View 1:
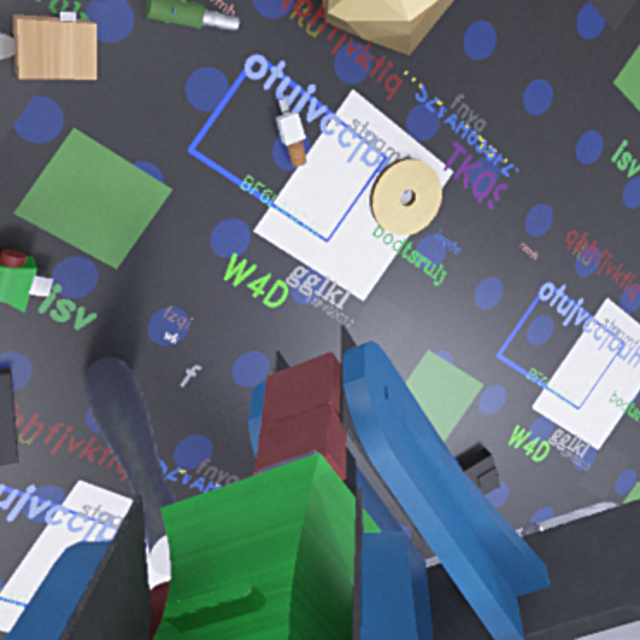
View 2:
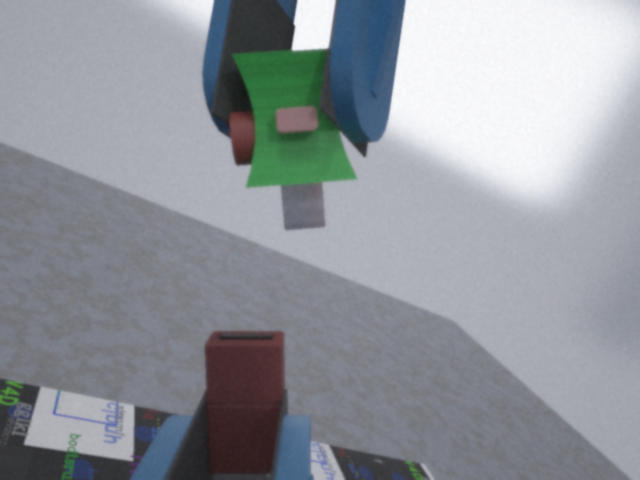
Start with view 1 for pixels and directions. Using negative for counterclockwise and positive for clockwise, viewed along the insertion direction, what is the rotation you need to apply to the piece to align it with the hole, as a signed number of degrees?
+3°
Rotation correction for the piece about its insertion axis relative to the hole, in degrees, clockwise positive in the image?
+3
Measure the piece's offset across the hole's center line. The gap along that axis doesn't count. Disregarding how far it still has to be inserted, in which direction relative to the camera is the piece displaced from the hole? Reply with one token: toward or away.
toward
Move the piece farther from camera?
Yes
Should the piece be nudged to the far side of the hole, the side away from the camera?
Yes
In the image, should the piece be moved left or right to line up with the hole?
Right
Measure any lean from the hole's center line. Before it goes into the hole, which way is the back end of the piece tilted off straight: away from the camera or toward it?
The back end is tilted 2° away from the camera.
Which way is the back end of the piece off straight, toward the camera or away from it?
Away from the camera, by 2°.
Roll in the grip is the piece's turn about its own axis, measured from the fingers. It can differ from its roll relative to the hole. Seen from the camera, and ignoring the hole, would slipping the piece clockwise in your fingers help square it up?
Yes
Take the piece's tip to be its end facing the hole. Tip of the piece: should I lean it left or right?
Left.
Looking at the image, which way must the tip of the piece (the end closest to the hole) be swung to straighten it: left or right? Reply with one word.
left
